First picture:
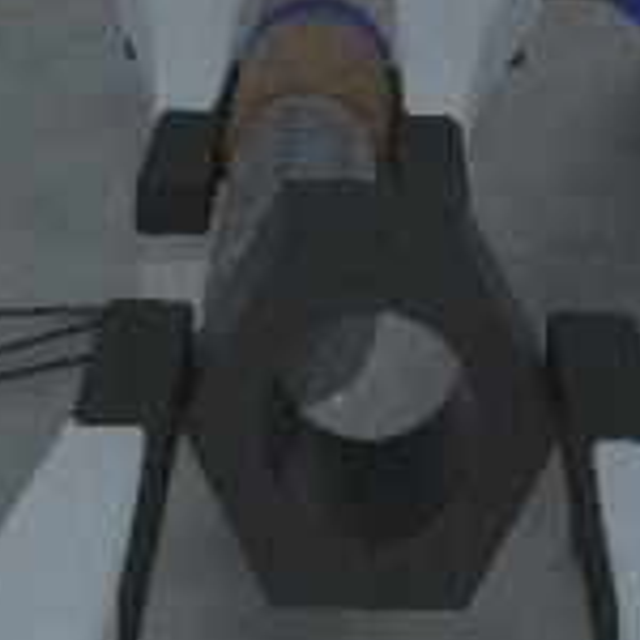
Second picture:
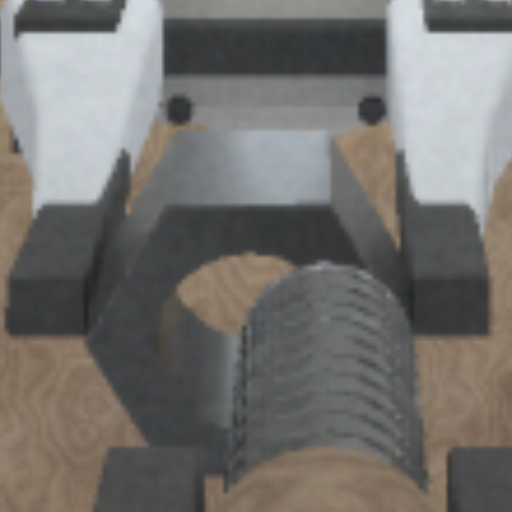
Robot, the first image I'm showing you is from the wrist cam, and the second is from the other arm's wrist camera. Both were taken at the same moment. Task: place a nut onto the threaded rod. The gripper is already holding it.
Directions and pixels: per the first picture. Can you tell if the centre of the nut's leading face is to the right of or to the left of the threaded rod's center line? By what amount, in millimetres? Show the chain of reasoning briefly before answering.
Leading end at (367, 336), threaded rod at (289, 321)
Gap along the axis ≈ 1.6 mm
Pushed straight on, it lands at (368, 327)
Its miss has a component of 79.2 px to the right
Scale that way ≈ 9.2 px/mm
Offset = 79.2 / 9.2 = 8.6 mm
=> Right, 8.6 mm

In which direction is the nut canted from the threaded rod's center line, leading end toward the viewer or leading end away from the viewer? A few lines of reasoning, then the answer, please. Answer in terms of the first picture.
Leading end at (367, 336)
10 mm back along its center line: (369, 386)
If it were straight, that would be at (367, 395)
The difference has a component of 8.0 px toward the viewer
At about 10.17 px/mm, that's 8.0 / 10.17 = 0.8 mm
Its tail end leans asin(0.8 / 10) = 5° that way, so its leading end points away from the viewer
=> Away

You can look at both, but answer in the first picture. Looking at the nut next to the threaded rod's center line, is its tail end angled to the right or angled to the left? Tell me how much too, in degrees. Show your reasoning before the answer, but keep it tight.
Leading end at (367, 336)
10 mm back along its center line: (369, 386)
If it were straight, that would be at (367, 395)
The difference has a component of 2.0 px to the right
At about 9.96 px/mm, that's 2.0 / 9.96 = 0.2 mm
Its tail end leans asin(0.2 / 10) = 1° that way, so its leading end points to the left
=> Right, 1°
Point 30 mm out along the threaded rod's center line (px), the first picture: (267, 520)
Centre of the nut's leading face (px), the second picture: (248, 343)
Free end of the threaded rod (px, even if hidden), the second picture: (325, 347)
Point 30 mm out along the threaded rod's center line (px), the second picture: (325, 219)
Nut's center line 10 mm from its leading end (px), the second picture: (251, 289)
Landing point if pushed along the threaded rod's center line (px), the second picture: (248, 351)
